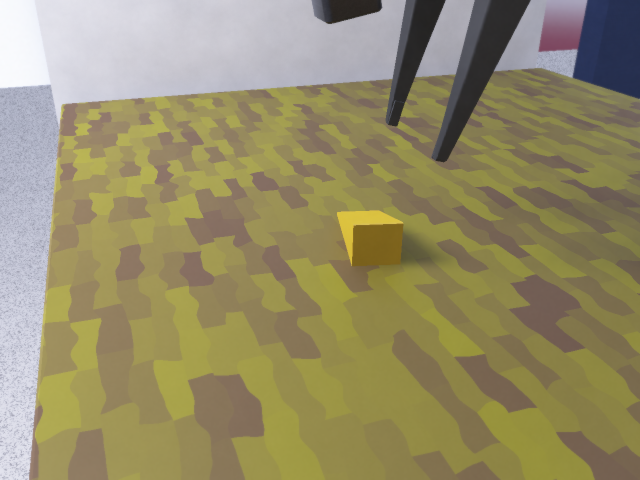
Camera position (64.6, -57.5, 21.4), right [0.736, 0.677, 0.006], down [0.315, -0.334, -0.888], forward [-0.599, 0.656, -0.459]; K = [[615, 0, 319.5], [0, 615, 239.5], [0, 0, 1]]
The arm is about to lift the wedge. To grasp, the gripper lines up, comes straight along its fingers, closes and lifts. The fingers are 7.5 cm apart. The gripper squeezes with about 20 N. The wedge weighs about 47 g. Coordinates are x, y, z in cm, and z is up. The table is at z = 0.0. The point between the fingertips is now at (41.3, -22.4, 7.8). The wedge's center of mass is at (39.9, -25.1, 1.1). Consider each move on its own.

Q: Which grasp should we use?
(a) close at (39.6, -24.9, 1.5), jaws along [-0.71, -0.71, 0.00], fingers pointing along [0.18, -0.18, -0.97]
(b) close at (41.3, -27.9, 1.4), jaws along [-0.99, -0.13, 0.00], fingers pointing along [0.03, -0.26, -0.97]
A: (a)

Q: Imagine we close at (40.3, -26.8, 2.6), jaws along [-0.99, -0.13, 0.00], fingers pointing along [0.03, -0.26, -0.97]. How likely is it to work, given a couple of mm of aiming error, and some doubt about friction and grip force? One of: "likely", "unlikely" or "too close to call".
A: unlikely

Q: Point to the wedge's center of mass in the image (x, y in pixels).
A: (369, 231)
